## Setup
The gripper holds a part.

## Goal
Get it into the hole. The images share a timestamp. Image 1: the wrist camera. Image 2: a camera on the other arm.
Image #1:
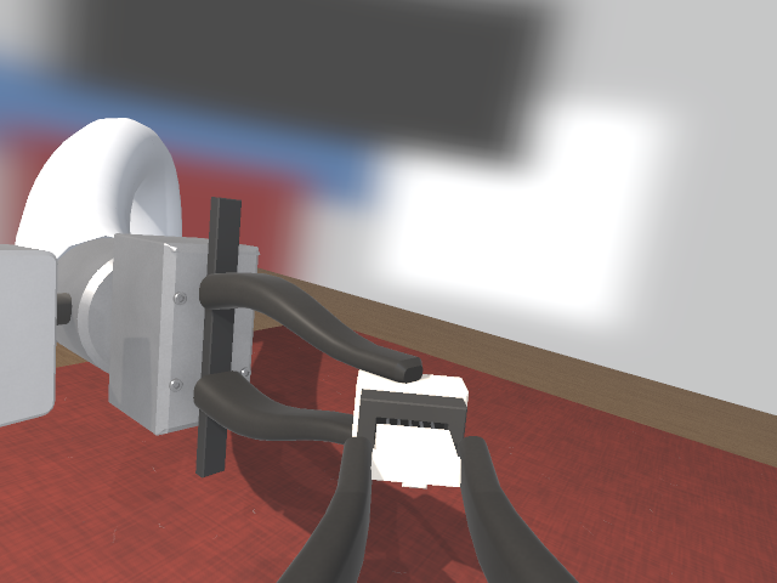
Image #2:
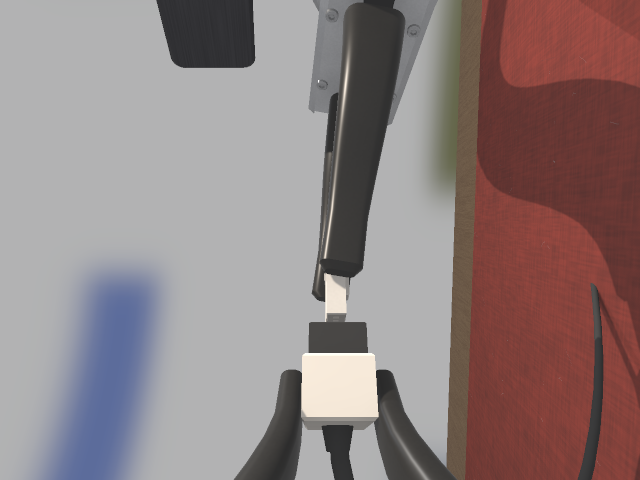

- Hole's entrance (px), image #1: [411, 431]
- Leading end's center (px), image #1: [411, 436]
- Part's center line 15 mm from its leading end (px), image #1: [415, 463]
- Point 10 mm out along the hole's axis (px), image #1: [413, 448]
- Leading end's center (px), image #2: [335, 323]
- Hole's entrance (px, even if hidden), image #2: [335, 335]
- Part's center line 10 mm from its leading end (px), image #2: [334, 291]
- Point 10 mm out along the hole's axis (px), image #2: [335, 302]
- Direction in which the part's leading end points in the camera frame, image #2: [0.00, 0.88, -0.47]
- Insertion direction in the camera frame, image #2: [0.00, 0.89, -0.46]
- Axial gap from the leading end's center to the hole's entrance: 3.5 mm
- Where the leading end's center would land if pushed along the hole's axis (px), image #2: [335, 335]
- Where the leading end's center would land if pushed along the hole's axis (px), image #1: [411, 431]
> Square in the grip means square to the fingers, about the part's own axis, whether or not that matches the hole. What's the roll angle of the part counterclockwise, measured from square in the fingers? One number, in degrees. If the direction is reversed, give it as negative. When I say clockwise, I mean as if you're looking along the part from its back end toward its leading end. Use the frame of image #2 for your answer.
-6
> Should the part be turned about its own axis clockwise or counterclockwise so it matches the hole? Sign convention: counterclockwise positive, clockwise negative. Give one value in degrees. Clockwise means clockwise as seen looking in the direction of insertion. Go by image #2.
0
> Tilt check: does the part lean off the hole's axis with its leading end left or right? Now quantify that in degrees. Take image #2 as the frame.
0°
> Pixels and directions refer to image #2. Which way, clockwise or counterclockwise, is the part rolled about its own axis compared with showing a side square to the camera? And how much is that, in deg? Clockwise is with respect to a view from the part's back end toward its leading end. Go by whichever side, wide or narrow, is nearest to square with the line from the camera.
Counterclockwise, 2°
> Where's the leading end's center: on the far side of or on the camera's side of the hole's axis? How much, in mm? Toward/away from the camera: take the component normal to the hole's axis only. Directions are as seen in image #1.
Camera's side, 0.1 mm
